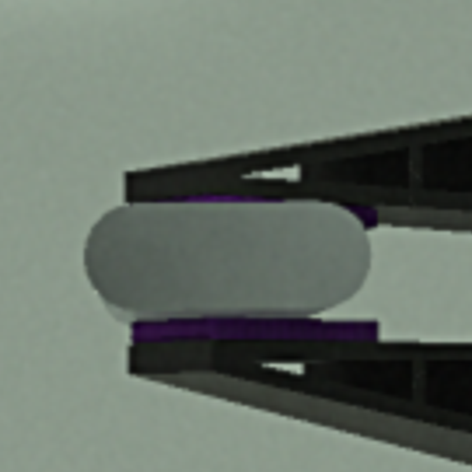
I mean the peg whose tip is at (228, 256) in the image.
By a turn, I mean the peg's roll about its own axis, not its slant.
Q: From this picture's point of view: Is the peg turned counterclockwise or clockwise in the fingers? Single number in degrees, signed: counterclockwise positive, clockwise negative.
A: 0
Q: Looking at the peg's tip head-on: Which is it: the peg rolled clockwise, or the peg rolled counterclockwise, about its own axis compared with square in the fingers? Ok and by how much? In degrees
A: 0°
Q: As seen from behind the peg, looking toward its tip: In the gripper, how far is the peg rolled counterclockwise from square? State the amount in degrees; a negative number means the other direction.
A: 0
